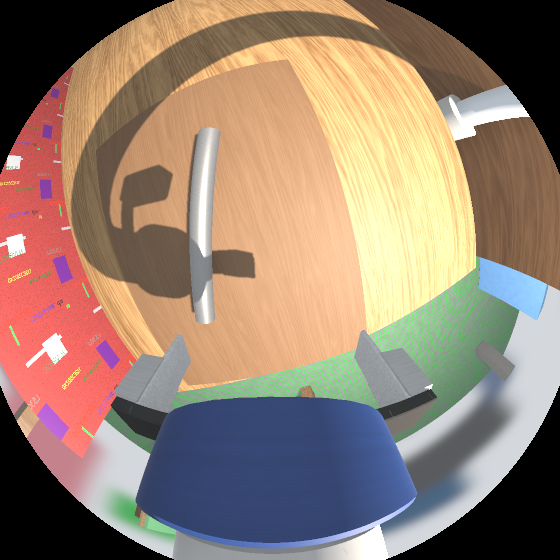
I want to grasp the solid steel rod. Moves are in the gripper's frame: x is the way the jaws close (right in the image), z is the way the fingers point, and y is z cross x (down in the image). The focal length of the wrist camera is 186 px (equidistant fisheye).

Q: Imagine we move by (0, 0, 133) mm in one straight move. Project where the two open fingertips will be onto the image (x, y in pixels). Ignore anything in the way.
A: (230, 278) and (311, 277)

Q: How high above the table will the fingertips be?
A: -8 mm

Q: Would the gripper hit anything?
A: Yes
